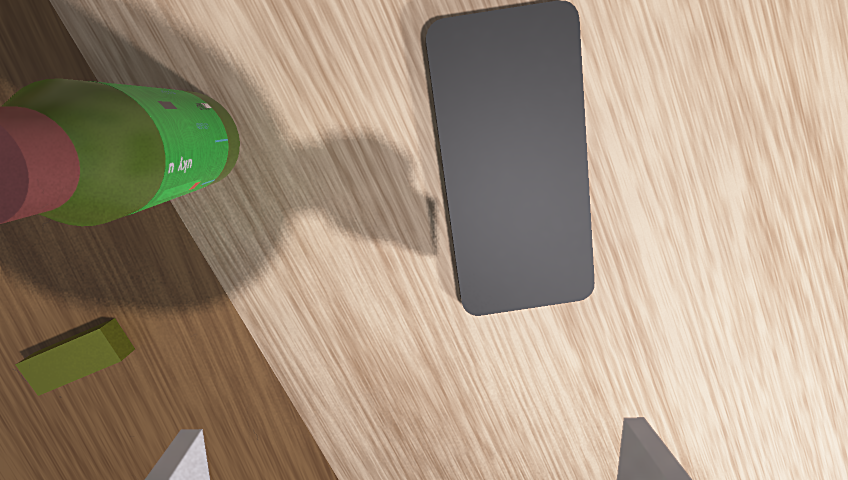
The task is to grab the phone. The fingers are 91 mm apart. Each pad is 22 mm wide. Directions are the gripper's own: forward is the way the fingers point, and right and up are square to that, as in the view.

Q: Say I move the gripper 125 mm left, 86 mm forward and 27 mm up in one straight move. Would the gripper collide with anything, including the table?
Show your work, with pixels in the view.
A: Path of the gripper's tip: (415, 463) to (83, 251)
Height above the table: 141 mm to 55 mm
Nothing is in the way.
Answer: No.

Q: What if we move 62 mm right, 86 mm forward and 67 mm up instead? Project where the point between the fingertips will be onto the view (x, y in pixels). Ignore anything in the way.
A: (580, 135)

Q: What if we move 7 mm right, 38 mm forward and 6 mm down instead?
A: (438, 391)
